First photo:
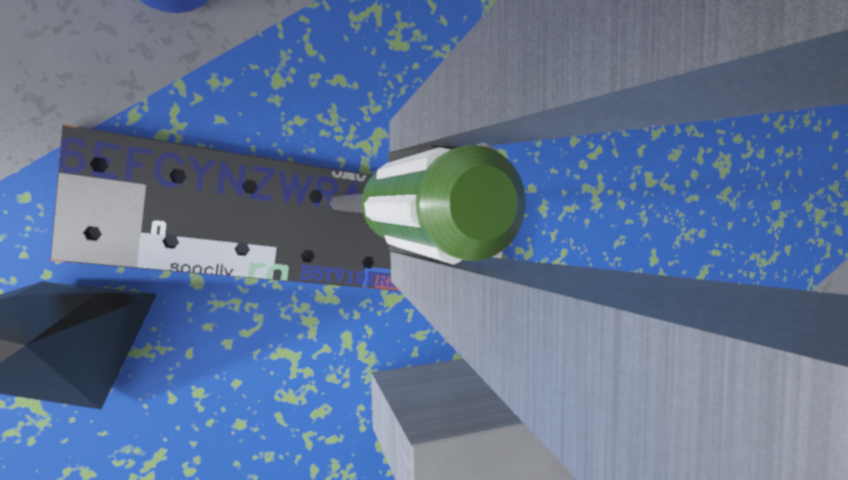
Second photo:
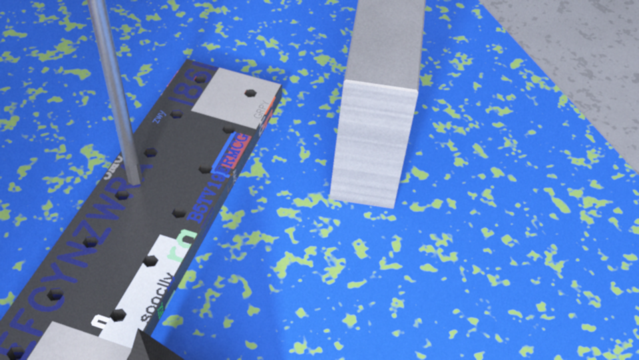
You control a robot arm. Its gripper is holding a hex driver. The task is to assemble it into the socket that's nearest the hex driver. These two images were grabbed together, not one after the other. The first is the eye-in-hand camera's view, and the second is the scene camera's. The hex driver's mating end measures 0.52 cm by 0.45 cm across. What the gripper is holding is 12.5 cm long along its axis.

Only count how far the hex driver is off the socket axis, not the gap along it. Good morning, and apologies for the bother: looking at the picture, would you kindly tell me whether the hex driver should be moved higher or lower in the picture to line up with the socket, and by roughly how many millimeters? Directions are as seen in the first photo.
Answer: Higher, by 2.7 mm
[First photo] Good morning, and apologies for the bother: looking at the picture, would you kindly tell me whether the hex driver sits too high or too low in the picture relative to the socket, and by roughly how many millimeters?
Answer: Too low, by 2.7 mm
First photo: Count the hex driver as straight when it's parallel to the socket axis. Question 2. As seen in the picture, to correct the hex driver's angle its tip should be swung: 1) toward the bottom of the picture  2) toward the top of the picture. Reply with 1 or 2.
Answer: 2
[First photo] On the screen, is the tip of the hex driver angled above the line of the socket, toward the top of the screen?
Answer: No
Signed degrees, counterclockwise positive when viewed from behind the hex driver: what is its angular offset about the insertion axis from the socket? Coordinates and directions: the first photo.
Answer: +8.4
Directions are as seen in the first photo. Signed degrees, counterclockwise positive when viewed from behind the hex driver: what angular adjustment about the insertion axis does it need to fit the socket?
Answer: -8.4
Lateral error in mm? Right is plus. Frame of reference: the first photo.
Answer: 7.3 mm
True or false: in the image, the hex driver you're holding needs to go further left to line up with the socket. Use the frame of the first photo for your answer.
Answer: True
